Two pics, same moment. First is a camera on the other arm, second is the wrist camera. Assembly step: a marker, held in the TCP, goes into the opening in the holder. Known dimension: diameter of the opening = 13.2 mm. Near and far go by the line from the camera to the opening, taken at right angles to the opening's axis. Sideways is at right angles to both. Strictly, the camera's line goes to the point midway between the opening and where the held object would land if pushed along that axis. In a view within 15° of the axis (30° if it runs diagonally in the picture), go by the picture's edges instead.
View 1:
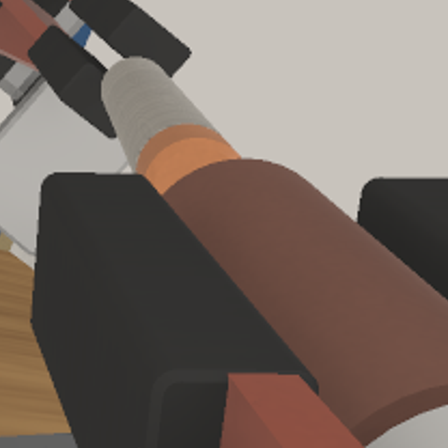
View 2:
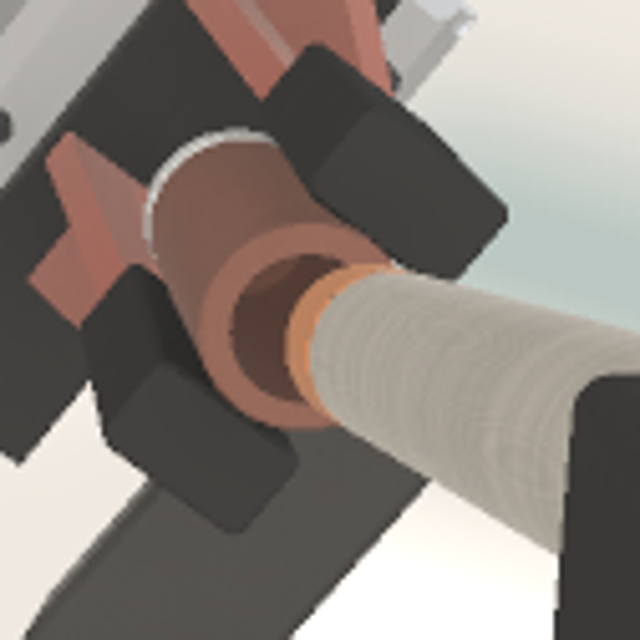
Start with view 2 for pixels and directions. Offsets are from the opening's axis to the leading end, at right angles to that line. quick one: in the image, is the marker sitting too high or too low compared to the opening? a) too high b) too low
a

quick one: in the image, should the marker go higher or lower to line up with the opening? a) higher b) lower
b

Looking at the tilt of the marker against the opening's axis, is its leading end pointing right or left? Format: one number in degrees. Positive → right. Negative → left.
-1

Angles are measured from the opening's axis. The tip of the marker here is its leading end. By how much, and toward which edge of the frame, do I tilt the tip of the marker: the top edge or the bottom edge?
11° toward the top edge

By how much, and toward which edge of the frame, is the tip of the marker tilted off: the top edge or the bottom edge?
11° toward the bottom edge
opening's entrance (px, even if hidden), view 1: [233, 248]
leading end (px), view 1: [198, 191]
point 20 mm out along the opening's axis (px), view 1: [171, 173]
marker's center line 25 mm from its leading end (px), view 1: [169, 144]
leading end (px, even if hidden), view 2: [364, 344]
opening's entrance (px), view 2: [306, 329]
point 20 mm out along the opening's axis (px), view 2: [353, 400]
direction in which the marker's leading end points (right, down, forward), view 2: [-0.03, -0.04, 1.00]
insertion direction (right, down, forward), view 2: [-0.02, -0.22, 0.98]
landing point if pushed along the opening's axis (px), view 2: [310, 269]
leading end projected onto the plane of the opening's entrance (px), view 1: [274, 279]

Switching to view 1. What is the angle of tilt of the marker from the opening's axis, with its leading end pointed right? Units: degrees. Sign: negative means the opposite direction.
-3

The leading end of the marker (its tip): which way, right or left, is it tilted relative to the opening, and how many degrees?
Left, 3°
